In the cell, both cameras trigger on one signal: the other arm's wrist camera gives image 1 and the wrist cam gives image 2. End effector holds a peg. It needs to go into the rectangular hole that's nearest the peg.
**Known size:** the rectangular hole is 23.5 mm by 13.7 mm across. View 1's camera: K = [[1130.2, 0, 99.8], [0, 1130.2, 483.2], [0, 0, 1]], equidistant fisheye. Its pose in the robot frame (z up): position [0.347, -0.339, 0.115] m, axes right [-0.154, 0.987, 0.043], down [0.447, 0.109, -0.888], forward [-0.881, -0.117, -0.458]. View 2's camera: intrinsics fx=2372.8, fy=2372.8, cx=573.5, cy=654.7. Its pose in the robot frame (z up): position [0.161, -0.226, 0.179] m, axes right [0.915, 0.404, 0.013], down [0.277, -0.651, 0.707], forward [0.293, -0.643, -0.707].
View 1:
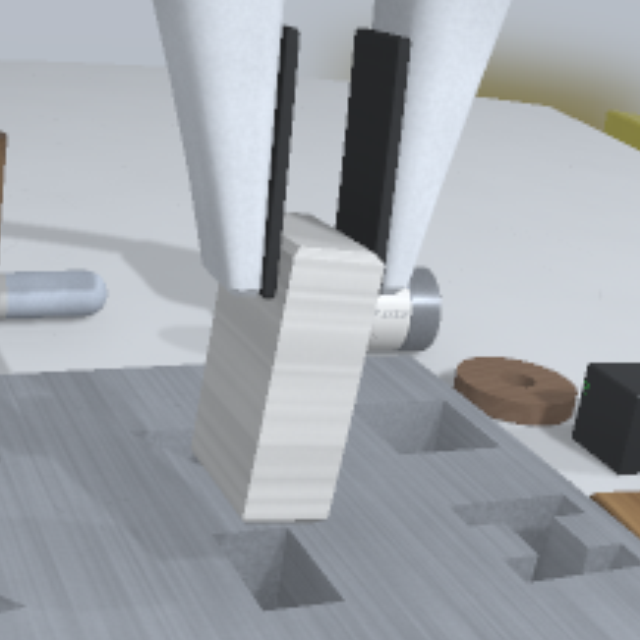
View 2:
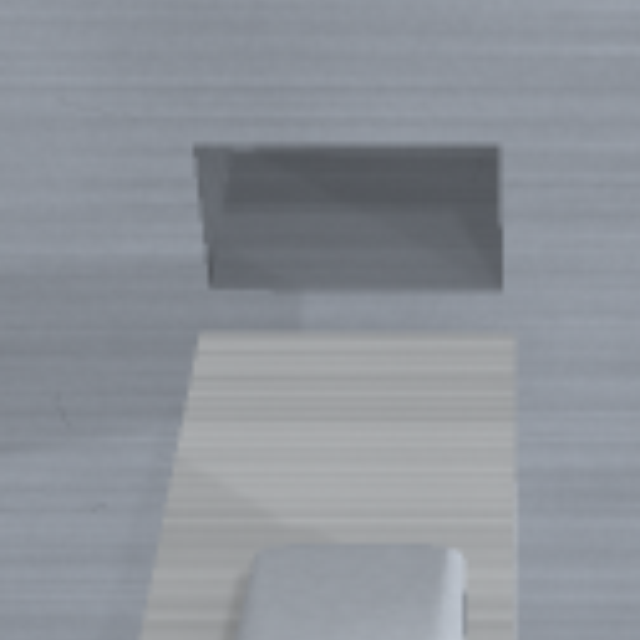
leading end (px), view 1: (254, 489)
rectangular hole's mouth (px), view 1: (276, 566)
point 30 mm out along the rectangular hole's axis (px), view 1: (299, 392)
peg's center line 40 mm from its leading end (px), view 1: (305, 232)
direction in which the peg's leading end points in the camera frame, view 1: [-0.13, 0.89, 0.44]
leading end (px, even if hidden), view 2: (362, 399)
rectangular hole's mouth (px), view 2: (351, 219)
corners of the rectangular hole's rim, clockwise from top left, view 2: (192, 144), (500, 145), (502, 291), (209, 290)
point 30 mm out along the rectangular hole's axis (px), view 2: (328, 468)
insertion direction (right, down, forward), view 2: [-0.01, -0.71, 0.71]
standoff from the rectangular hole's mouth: 1.50 cm
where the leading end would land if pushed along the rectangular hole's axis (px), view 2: (372, 281)
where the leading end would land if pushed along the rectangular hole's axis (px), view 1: (244, 574)

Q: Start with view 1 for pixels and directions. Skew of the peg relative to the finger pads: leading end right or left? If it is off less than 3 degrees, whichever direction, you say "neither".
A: left

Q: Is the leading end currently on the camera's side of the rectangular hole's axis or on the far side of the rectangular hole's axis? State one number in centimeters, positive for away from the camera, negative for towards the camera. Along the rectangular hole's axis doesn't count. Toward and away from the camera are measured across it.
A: -0.37

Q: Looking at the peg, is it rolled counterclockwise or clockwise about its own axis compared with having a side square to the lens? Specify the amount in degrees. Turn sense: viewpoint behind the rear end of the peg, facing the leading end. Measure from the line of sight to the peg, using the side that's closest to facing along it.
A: counterclockwise, 26 degrees

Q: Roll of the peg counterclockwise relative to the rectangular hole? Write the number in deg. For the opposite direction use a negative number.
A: 0

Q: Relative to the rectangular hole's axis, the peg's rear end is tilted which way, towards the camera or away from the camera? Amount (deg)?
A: away, 2 degrees

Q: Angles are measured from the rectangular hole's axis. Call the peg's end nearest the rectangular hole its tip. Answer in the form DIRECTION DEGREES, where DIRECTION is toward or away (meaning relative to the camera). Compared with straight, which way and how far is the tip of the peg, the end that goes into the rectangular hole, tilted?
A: toward 2
